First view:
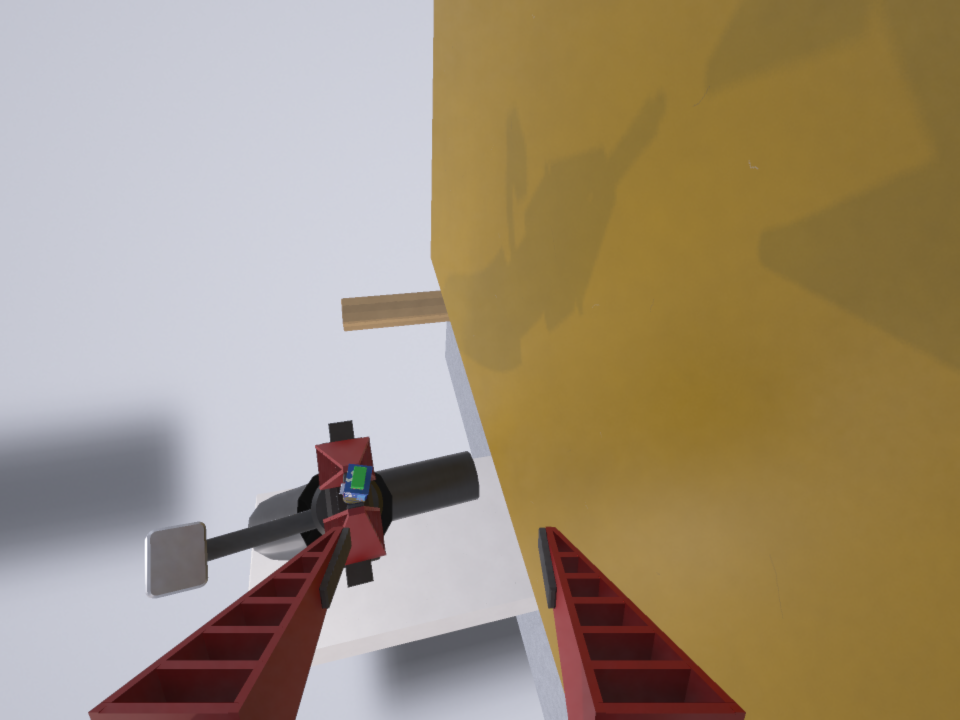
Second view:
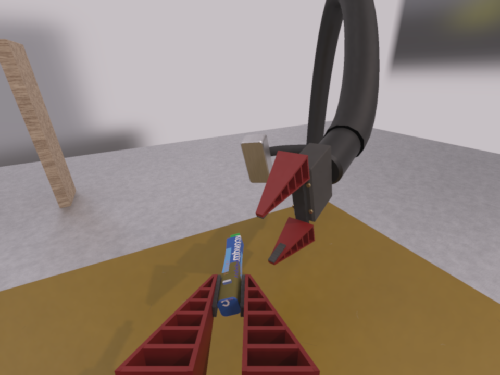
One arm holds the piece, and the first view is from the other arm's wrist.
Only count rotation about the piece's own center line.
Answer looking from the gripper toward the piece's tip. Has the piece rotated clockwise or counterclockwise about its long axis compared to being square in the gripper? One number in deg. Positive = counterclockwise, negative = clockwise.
17.2
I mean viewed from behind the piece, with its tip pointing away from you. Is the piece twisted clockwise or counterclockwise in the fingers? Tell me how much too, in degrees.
17.2 deg counterclockwise
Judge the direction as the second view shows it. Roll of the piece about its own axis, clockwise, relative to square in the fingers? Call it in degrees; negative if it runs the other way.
-17.2
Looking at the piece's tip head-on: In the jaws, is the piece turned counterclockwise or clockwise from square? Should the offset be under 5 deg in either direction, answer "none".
Clockwise
